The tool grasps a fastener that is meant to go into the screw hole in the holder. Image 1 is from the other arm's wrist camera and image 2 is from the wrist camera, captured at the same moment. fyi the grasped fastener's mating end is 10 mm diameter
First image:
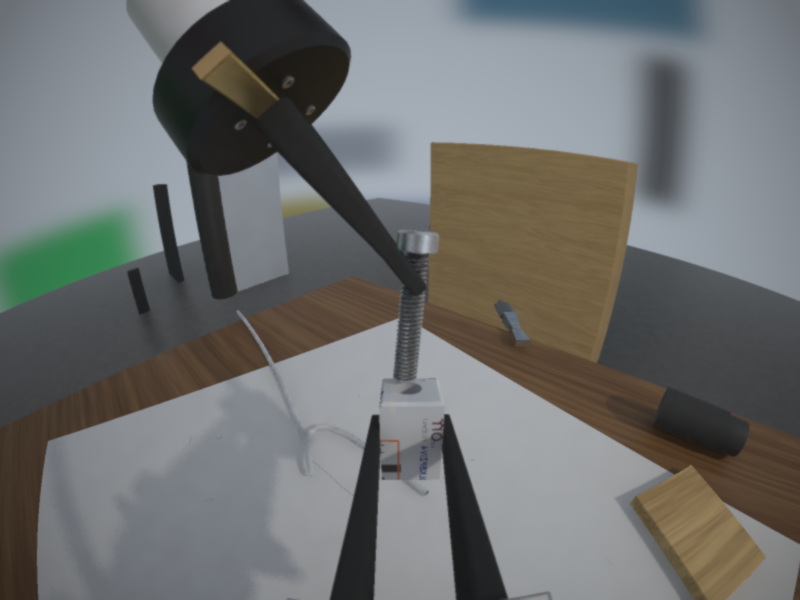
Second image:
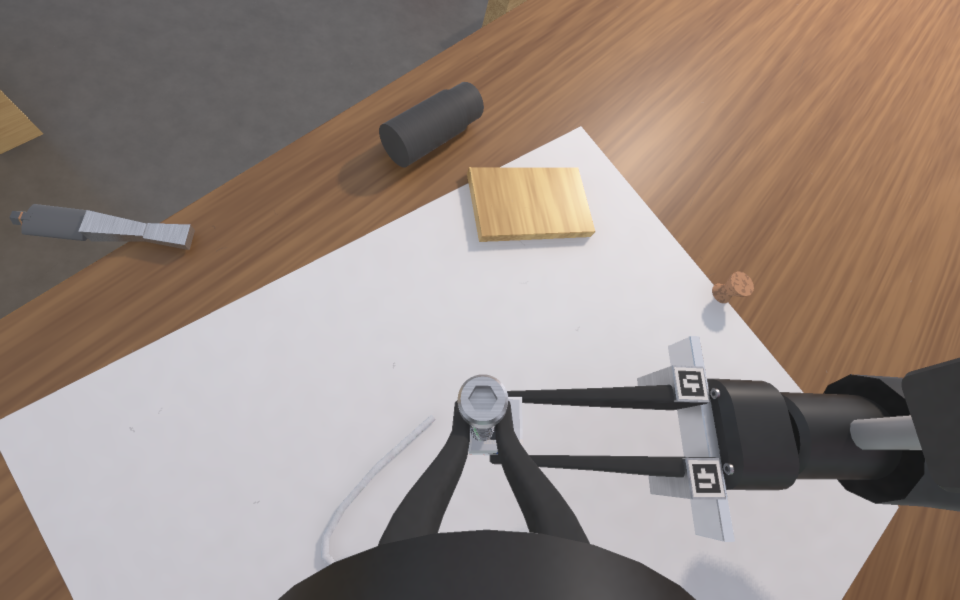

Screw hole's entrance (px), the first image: [408, 388]
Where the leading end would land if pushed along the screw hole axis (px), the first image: [404, 382]
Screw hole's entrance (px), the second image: [493, 426]
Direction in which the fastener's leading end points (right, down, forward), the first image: [-0.09, 0.97, 0.21]
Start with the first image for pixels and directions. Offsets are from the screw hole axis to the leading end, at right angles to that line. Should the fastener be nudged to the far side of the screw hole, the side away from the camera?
No
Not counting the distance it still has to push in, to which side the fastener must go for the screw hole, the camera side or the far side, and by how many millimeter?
To the camera side, 4.9 mm.
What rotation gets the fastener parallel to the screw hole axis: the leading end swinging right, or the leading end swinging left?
Right
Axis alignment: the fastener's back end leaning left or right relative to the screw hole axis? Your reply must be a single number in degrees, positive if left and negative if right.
-4.9
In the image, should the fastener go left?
No
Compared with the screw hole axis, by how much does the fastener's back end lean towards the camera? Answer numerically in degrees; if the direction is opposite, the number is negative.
-0.1
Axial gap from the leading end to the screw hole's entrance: 2.2 mm
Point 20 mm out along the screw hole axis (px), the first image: [408, 340]
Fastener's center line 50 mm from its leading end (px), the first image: [416, 254]
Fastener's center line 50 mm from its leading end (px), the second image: [482, 404]
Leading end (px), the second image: [482, 429]
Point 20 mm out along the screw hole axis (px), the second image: [495, 422]
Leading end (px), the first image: [404, 378]
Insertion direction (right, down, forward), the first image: [0.00, 0.98, 0.21]
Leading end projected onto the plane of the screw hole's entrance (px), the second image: [481, 430]
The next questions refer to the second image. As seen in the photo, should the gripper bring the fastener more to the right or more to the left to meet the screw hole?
It should bring it more to the right.
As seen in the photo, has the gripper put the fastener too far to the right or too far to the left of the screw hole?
It has put it too far to the left.
